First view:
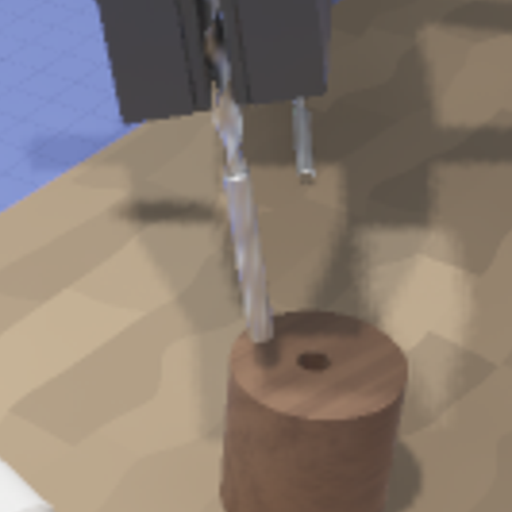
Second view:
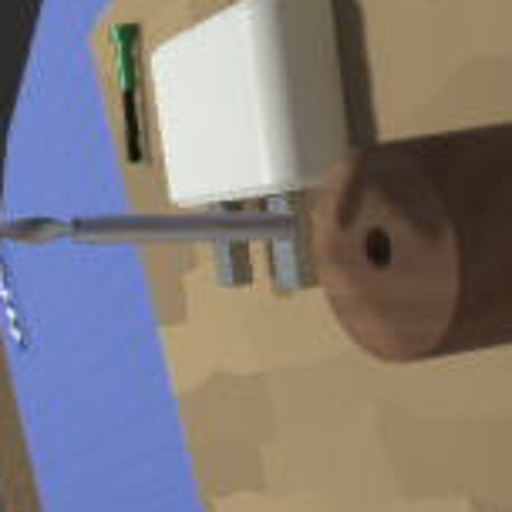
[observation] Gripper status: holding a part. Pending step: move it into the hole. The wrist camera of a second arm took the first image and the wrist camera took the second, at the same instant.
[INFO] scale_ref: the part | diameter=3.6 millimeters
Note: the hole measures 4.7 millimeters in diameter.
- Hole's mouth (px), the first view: x=314, y=360
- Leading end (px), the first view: x=261, y=336
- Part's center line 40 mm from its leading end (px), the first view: x=220, y=74
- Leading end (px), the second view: x=293, y=226
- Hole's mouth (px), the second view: x=376, y=247
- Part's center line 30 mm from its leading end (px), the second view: x=44, y=230
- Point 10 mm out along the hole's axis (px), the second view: x=294, y=262
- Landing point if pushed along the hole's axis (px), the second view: x=335, y=219
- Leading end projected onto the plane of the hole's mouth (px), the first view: x=259, y=366
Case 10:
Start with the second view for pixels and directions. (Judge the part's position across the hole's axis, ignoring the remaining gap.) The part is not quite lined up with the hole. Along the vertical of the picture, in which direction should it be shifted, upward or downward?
Downward
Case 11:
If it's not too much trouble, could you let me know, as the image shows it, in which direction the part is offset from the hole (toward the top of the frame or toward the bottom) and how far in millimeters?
Toward the top of the frame, 4.2 mm
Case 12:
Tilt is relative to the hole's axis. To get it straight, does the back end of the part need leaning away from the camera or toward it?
Toward the camera
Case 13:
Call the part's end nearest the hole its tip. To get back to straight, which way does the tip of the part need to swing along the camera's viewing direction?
Away from the camera
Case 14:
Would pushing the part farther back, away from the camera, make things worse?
Yes
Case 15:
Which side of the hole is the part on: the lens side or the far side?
the far side
